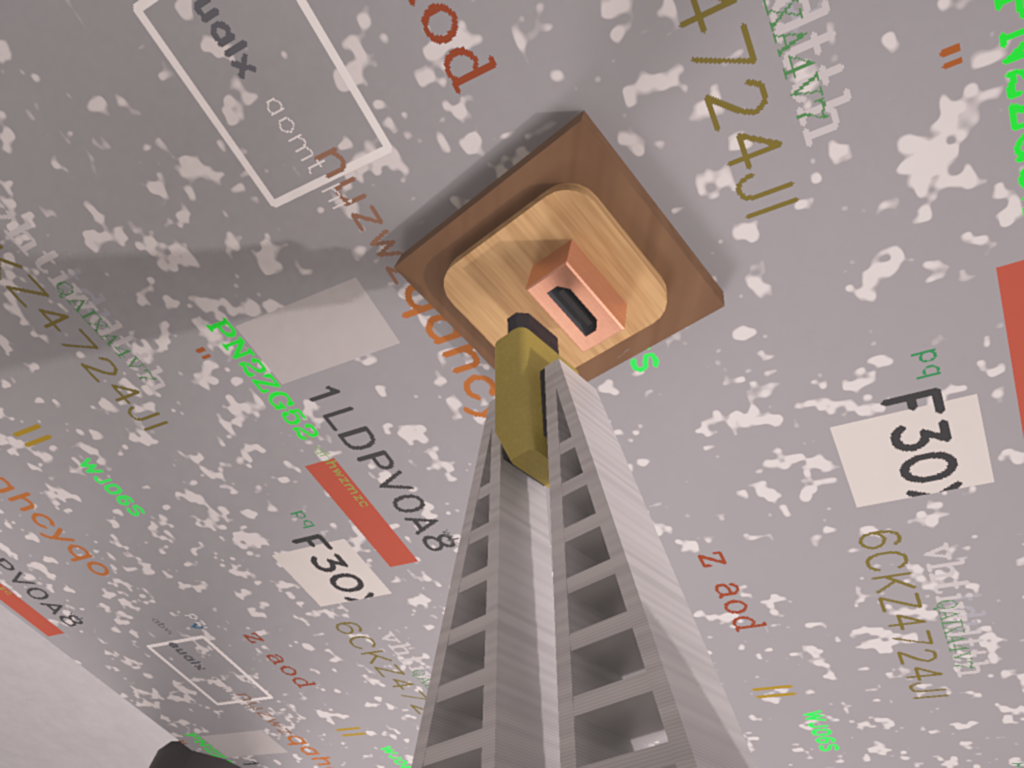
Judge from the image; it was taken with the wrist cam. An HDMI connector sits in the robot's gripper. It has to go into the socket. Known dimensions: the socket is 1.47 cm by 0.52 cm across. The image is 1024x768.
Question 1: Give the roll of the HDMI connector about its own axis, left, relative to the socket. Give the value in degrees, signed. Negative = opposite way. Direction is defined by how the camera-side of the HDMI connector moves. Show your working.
Across its tip, its midline runs from (528, 335) to (543, 324)
Matched to the socket, that would run from (528, 335) to (543, 324)
So it's rolled about 0°
Final answer: 0
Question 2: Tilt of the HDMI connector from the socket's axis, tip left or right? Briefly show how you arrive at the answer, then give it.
Tip at (535, 330)
30 mm back along its center line: (541, 433)
If it were straight, that would be at (512, 417)
The difference has a component of 32.2 px right
At about 5.19 px/mm, that's 32.2 / 5.19 = 6.2 mm
Its back end leans asin(6.2 / 30) = 12° that way, so its tip points left
Final answer: Left
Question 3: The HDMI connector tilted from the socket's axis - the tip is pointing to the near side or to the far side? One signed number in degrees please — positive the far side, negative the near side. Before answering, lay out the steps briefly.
Tip at (535, 330)
30 mm back along its center line: (541, 433)
If it were straight, that would be at (512, 417)
The difference has a component of 12.2 px to the far side
At about 3.84 px/mm, that's 12.2 / 3.84 = 3.2 mm
Its back end leans asin(3.2 / 30) = 6° that way, so its tip points to the near side
Final answer: -6
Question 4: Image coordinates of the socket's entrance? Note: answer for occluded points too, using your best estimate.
(575, 309)
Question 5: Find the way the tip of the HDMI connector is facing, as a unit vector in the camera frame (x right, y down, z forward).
[-0.02, -0.72, 0.69]
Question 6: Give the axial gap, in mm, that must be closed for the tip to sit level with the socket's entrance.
9.8 mm
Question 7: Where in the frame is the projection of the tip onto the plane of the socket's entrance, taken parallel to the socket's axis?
(542, 306)
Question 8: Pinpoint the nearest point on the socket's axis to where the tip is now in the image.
(570, 333)
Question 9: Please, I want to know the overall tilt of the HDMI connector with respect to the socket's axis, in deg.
13
